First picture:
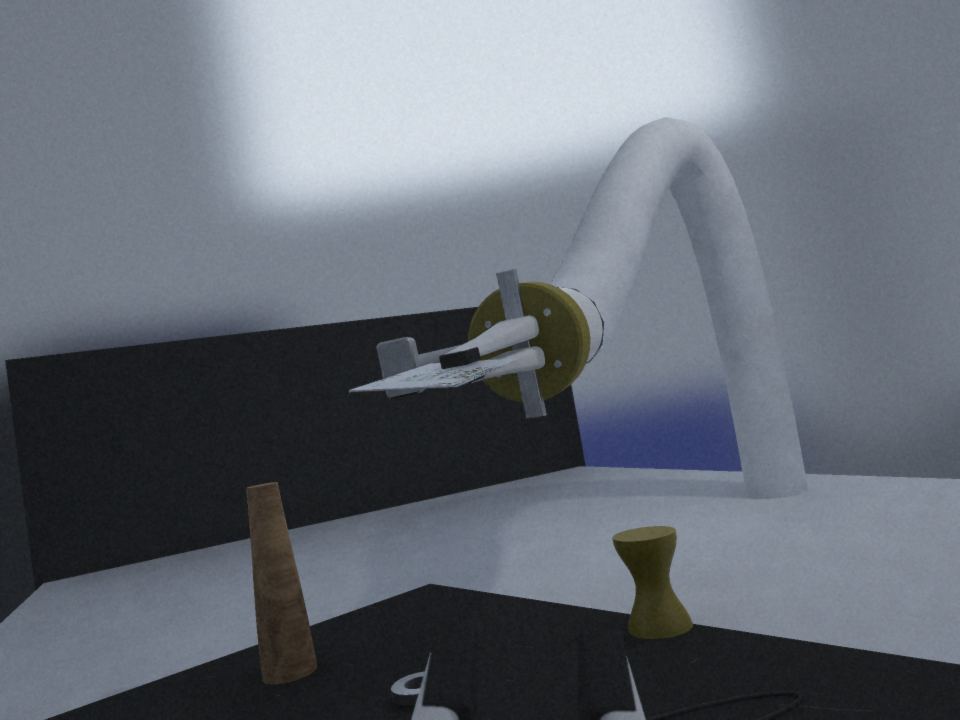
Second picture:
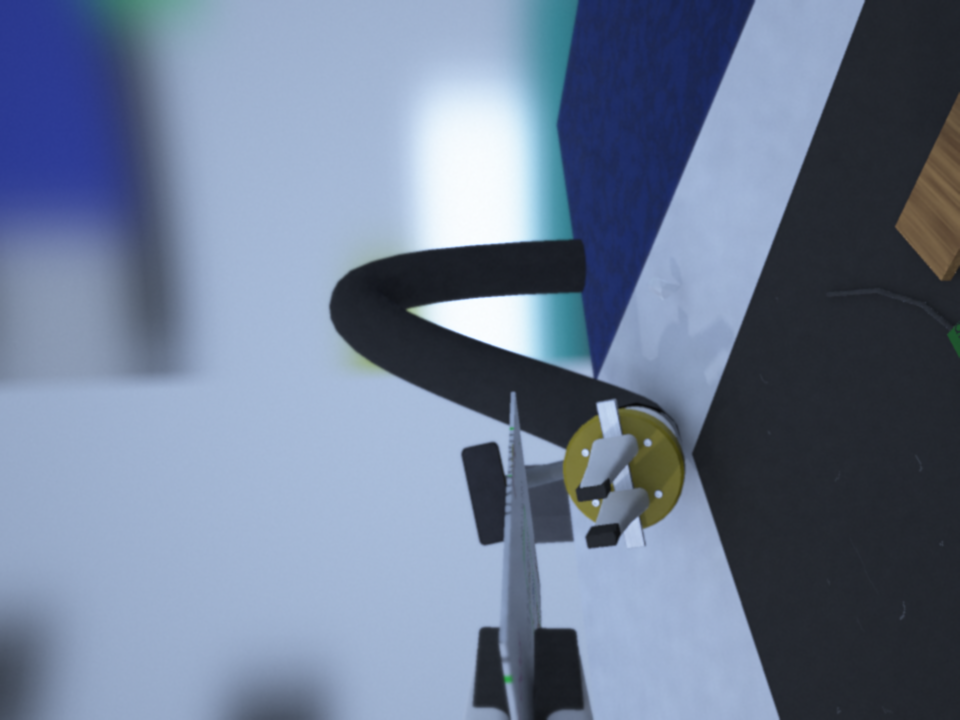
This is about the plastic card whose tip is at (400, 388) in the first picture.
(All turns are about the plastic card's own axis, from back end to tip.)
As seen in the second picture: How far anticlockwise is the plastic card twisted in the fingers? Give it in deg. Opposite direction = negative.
6

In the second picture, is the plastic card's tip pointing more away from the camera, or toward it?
away

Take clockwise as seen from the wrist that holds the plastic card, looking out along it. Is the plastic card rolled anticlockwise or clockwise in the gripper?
anticlockwise

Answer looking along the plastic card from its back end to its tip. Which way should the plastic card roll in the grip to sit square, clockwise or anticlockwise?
clockwise
